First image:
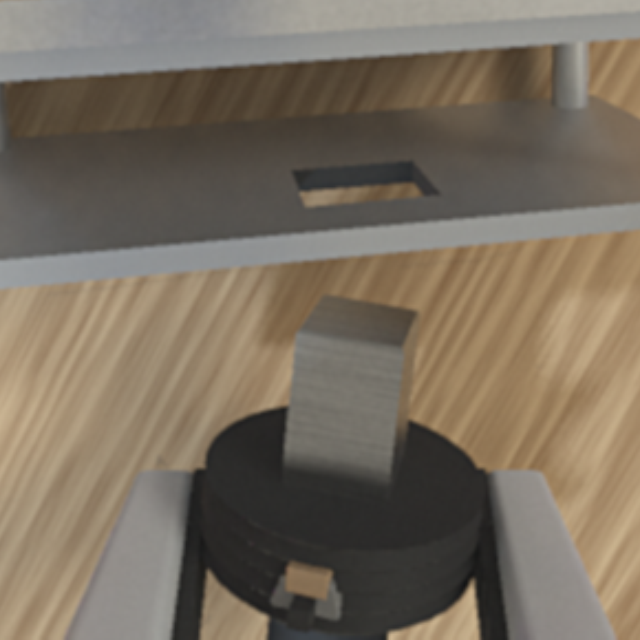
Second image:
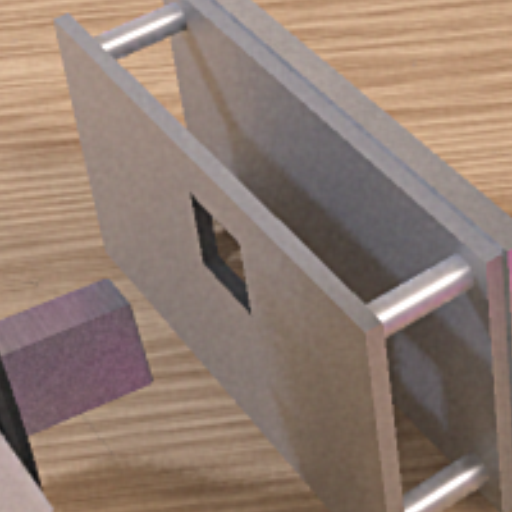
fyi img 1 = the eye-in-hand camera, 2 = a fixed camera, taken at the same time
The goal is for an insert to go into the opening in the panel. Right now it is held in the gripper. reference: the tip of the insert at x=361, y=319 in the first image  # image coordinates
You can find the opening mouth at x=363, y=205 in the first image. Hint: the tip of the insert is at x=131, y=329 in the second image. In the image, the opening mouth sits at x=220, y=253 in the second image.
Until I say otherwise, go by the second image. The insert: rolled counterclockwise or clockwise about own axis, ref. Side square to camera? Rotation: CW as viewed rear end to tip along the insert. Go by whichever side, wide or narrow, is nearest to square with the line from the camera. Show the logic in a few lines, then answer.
Across its tip, its midline runs from x=120, y=291 to x=142, y=365
Square to the camera, that would run from x=117, y=289 to x=145, y=368
So it's rolled about 23° clockwise
So: clockwise
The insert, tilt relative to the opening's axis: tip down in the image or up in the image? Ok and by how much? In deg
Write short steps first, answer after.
Tip at x=131, y=329
10 mm back along its center line: x=63, y=356
If it were straight, that would be at x=67, y=362
The difference has a component of 7.3 px up in the image
At about 7.18 px/mm, that's 7.3 / 7.18 = 1.0 mm
Its rear end leans asin(1.0 / 10) = 6° that way, so its tip points down in the image
So: down, 6°
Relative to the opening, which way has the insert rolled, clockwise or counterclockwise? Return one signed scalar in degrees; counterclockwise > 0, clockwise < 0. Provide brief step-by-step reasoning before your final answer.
Across its tip, its midline runs from x=120, y=291 to x=142, y=365
Matched to the opening, that would run from x=124, y=298 to x=137, y=358
So it's rolled about 21° counterclockwise
So: 21
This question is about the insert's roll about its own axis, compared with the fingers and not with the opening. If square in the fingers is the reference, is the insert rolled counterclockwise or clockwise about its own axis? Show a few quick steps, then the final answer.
Across its tip, its midline runs from x=120, y=291 to x=142, y=365
Square in the fingers, that would run from x=122, y=295 to x=139, y=361
So it's rolled about 13° counterclockwise
So: counterclockwise
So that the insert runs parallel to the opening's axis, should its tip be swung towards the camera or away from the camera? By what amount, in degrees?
away, 6°
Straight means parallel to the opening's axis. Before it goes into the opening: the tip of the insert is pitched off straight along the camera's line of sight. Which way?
Toward the lens
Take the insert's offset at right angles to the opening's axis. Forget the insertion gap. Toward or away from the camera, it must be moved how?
Toward the camera
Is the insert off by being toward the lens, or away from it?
Away from the lens, 3.6 mm.
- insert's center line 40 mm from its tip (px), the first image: x=328, y=621
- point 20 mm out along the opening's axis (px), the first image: x=370, y=374
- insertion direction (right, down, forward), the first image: [-0.04, -0.98, -0.21]
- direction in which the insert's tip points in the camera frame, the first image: [0.10, -0.98, -0.19]
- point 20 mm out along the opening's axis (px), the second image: x=96, y=318
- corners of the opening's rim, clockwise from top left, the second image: x=189, y=192, x=239, y=243, x=251, y=316, x=203, y=263
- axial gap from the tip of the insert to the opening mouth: 15.4 mm
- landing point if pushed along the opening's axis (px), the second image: x=225, y=279
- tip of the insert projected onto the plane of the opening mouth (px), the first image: x=355, y=192
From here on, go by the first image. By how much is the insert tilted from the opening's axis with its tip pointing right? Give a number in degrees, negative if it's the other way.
8
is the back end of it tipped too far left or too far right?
left
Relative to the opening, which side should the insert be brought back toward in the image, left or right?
Right
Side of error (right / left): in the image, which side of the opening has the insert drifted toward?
Left
